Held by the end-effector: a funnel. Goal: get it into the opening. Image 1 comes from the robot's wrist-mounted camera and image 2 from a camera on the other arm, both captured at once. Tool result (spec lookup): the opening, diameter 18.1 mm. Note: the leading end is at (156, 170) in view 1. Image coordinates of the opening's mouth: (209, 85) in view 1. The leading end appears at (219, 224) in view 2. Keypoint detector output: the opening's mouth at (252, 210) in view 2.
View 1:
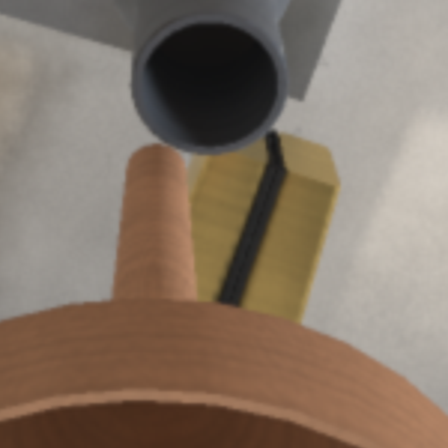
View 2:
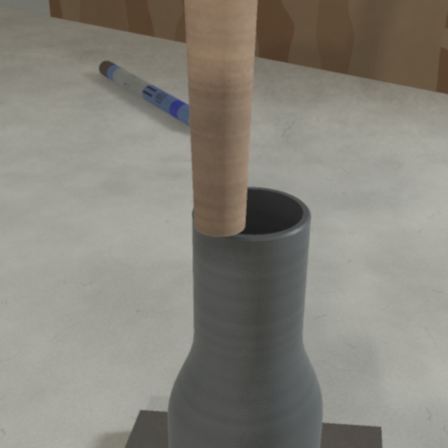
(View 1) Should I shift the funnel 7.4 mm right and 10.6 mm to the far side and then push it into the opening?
Not yet. That move goes the wrong way. Shift the funnel 7.4 mm right and 10.6 mm to the near side. Then guide it straight in.
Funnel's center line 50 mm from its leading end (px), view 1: (152, 432)
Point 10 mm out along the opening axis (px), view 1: (212, 120)
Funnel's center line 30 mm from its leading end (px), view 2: (220, 34)
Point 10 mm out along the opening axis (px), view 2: (253, 158)
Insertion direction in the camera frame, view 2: [-0.09, 0.90, 0.43]
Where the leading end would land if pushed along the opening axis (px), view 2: (219, 242)
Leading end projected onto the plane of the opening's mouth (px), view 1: (156, 158)
